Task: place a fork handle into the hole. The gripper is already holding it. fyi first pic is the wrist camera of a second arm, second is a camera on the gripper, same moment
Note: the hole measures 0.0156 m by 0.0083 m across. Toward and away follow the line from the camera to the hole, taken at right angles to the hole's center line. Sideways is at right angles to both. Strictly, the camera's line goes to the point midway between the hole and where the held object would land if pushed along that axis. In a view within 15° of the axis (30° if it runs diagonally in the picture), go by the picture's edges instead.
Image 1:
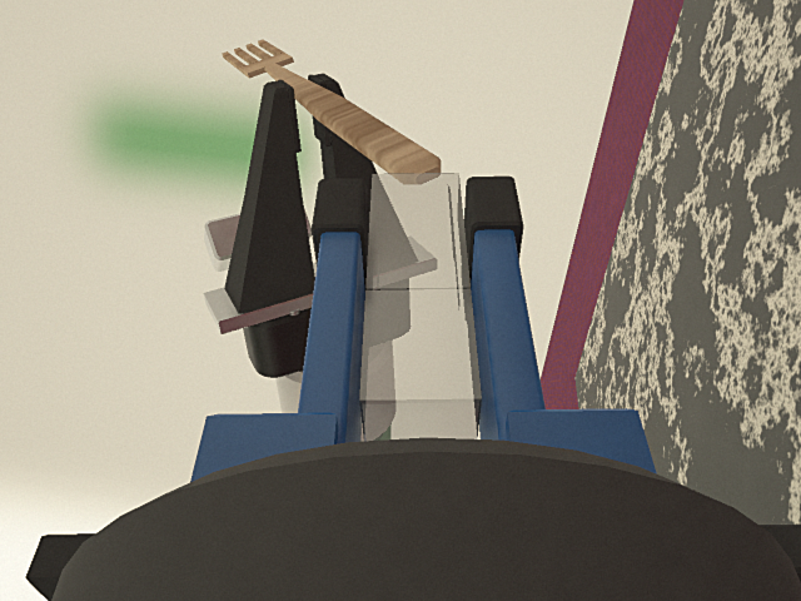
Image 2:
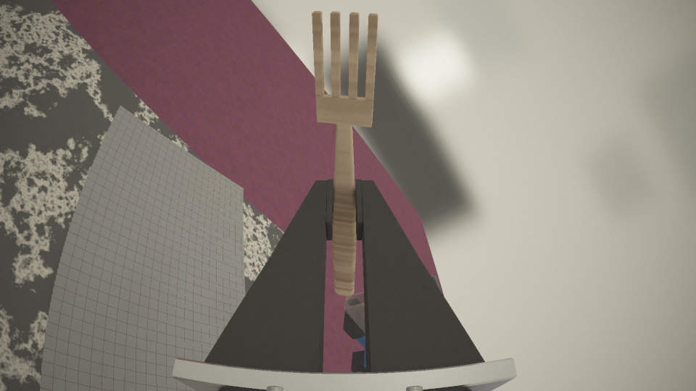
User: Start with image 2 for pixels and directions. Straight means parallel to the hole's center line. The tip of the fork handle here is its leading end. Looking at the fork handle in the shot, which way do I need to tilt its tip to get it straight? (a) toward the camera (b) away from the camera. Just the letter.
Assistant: a
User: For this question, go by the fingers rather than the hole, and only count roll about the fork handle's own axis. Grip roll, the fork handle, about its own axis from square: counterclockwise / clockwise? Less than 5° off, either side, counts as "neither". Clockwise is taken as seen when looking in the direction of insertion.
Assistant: clockwise
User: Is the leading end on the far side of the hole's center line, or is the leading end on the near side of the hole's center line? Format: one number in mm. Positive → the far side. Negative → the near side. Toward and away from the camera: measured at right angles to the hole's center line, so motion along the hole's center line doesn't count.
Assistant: -1.6
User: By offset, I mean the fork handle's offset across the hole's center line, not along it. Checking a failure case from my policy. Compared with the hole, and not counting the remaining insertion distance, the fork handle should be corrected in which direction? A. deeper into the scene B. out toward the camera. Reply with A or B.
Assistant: A
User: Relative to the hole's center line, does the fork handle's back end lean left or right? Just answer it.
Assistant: right
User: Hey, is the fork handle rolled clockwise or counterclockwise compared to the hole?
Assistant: clockwise
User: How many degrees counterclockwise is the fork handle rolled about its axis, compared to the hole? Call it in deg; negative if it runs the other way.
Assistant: -8
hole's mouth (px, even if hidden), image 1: [415, 193]
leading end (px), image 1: [428, 175]
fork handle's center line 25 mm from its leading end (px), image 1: [383, 144]
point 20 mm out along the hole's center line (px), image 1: [414, 144]
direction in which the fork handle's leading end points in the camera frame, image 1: [0.47, 0.47, -0.75]
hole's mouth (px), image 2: [357, 299]
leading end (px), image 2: [344, 294]
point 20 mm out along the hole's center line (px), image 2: [343, 280]
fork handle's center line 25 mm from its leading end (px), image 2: [344, 273]
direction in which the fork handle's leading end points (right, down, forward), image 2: [-0.01, 0.70, 0.71]
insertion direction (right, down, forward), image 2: [0.45, 0.76, 0.47]
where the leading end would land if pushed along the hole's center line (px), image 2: [353, 305]
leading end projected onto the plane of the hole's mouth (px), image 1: [430, 207]
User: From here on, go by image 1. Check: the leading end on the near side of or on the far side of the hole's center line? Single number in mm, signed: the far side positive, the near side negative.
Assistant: 4.0
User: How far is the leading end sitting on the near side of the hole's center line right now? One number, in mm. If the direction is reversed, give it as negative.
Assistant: -4.0
